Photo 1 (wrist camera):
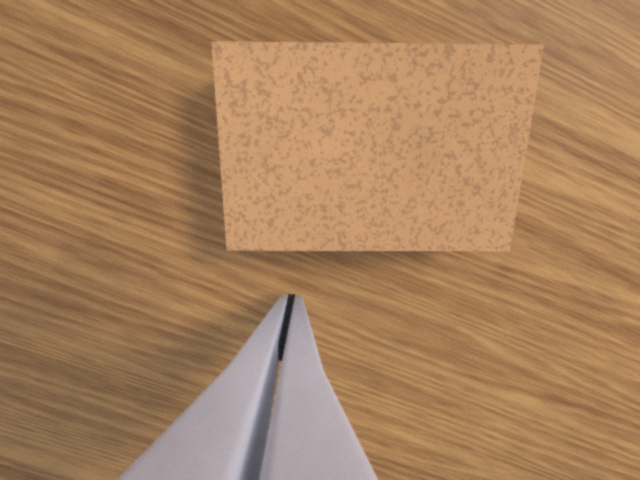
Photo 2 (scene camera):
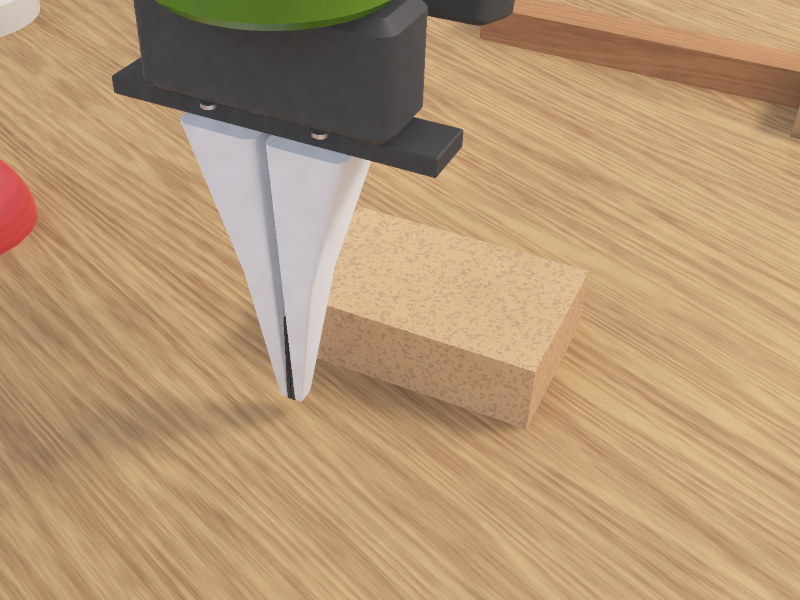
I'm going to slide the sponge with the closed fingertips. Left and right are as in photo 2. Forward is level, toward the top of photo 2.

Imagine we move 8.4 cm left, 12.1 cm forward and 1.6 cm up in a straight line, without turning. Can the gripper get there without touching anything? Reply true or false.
true
